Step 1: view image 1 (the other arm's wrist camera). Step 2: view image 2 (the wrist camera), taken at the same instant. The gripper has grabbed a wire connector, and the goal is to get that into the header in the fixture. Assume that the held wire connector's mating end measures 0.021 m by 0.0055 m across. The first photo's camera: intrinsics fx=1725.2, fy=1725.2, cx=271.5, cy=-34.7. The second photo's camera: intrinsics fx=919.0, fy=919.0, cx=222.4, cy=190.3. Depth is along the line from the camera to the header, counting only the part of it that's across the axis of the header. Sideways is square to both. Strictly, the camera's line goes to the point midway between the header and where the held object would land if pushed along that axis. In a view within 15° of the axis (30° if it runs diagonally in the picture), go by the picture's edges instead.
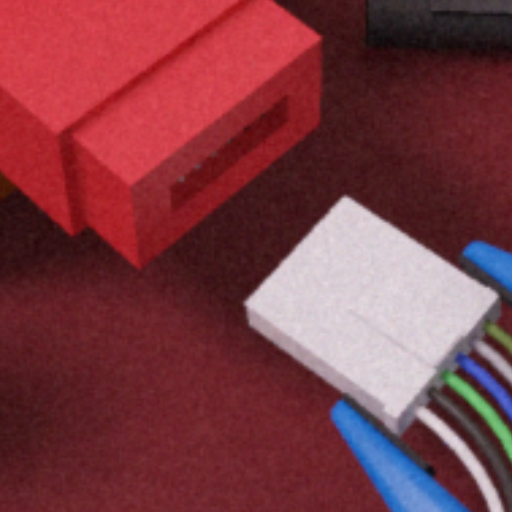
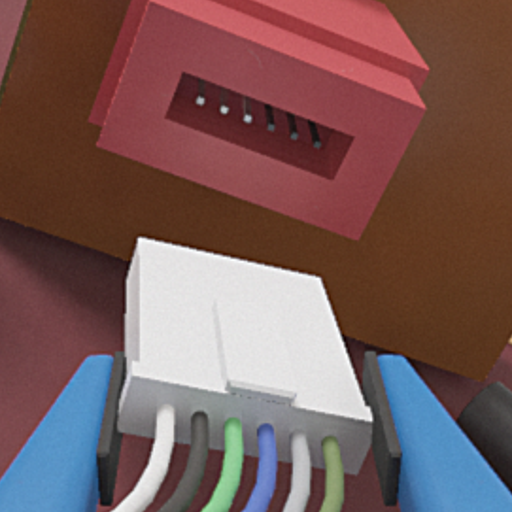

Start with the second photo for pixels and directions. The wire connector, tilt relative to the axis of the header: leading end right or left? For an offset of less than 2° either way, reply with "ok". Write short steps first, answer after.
Leading end at [223, 278]
20 mm back along its center line: [242, 386]
If it were straight, that would be at [224, 386]
The difference has a component of 18.2 px right
At about 10.79 px/mm, that's 18.2 / 10.79 = 1.7 mm
Its rear end leans asin(1.7 / 20) = 5° that way, so its leading end points left
=> Left

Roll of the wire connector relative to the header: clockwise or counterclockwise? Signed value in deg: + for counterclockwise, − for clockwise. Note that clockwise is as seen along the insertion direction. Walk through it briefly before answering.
Across its leading end, its midline runs from [132, 258] to [311, 297]
Matched to the header, that would run from [135, 251] to [308, 303]
So it's rolled about 5° counterclockwise
=> 5

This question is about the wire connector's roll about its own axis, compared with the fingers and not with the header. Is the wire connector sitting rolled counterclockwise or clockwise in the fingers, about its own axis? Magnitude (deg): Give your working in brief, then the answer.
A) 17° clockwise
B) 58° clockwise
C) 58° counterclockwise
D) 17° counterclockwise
Across its leading end, its midline runs from [132, 258] to [311, 297]
Square in the fingers, that would run from [130, 282] to [316, 274]
So it's rolled about 17° clockwise
=> A

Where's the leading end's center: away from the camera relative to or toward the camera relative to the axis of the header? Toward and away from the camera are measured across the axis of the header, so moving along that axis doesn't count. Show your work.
The second photo: leading end at [223, 278], header at [260, 127]
The first photo: leading end at [296, 258], header at [231, 153]
Let g be the gap along the axis, d the offset away from the second photo's camera, and s the offset to the right in the second photo
s ≈ -4.9 mm
In the second photo it looks 16.3 mm out along the axis: 0.36 g + 0.93 d + 0.06 s = 16.3
In the first photo it looks 15.9 mm out along the axis: 0.89 g + 0.45 d + 0.02 s = 15.9
Solving: g = 11.1 mm, d = 13.5 mm
=> Away
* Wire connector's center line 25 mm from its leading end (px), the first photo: [445, 361]
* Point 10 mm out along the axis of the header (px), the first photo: [284, 196]
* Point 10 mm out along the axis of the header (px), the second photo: [263, 160]
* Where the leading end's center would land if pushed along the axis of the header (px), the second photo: [223, 232]
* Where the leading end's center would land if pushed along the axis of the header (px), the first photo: [239, 211]
